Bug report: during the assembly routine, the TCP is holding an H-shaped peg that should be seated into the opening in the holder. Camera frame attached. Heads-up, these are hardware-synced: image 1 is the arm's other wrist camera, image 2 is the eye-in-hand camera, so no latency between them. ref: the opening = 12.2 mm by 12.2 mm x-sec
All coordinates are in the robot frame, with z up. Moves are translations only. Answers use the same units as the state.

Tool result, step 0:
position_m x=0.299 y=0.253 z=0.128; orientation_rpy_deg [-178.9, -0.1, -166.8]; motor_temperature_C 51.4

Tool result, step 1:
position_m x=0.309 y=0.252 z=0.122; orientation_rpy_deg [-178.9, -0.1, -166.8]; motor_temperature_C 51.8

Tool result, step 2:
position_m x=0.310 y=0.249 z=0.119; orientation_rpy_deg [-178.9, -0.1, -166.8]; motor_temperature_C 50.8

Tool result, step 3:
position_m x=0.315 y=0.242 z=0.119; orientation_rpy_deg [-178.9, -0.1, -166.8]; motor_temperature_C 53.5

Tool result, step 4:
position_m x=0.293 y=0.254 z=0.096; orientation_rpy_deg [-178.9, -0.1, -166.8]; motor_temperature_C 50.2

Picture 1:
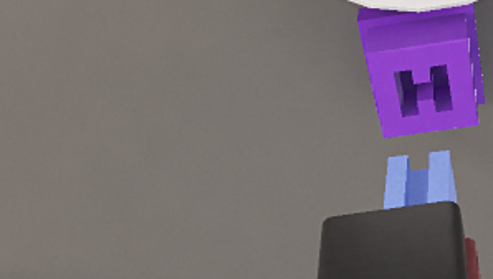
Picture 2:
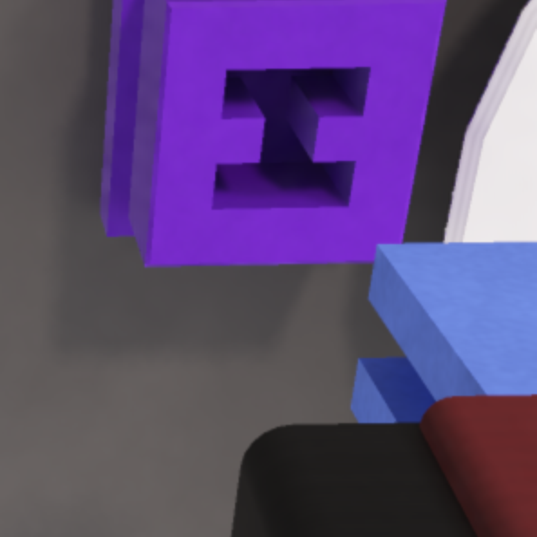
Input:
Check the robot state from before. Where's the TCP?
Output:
x=0.293 y=0.254 z=0.096
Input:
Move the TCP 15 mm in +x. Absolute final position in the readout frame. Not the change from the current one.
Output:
x=0.308 y=0.254 z=0.096
